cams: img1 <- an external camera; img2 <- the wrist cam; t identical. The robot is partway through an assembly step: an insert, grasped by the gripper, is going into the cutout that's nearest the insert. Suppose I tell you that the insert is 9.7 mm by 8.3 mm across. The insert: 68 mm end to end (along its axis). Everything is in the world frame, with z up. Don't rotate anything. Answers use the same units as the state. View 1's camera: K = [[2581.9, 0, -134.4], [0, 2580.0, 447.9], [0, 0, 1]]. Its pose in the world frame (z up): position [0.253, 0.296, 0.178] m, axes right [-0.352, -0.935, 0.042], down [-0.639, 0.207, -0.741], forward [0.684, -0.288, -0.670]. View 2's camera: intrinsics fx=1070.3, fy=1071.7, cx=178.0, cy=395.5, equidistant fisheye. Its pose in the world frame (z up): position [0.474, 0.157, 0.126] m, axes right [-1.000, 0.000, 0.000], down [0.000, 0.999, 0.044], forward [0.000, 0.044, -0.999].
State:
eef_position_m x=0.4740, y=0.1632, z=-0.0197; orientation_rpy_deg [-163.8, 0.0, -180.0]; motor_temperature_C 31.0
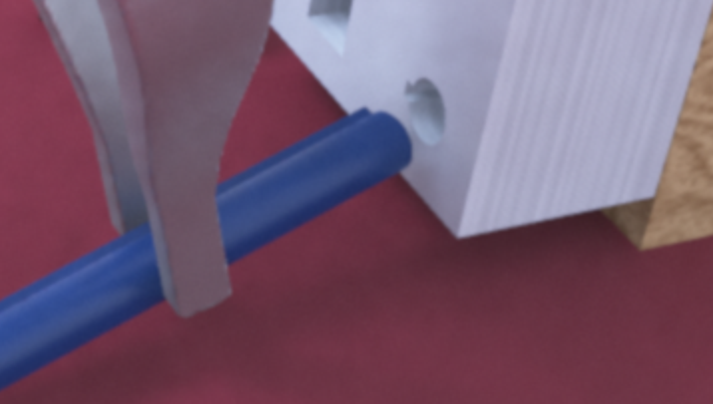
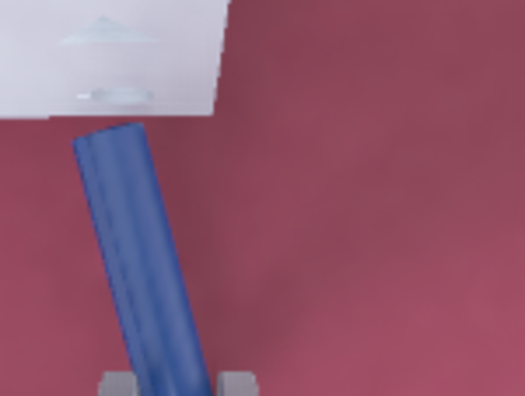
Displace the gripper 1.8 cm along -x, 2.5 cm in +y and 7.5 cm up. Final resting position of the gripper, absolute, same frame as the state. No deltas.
x=0.4560, y=0.1882, z=0.0553
